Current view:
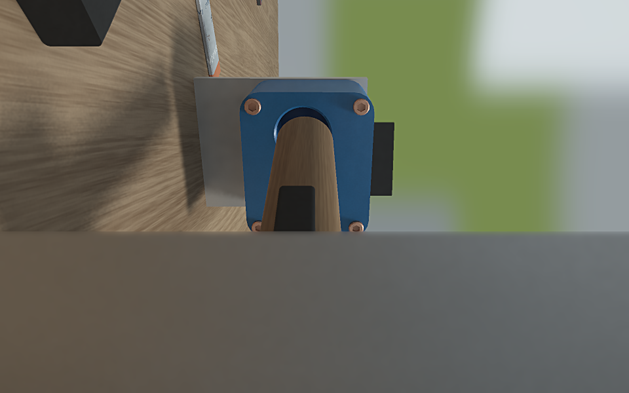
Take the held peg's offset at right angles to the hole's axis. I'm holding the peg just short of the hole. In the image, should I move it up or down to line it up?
up

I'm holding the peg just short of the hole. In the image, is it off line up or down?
down

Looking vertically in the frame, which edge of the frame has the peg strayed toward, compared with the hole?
The bottom edge

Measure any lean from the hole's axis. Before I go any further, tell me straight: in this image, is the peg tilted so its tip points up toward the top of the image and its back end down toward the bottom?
Yes

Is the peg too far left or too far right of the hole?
right

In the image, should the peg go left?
Yes

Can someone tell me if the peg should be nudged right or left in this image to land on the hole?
It should be nudged left.
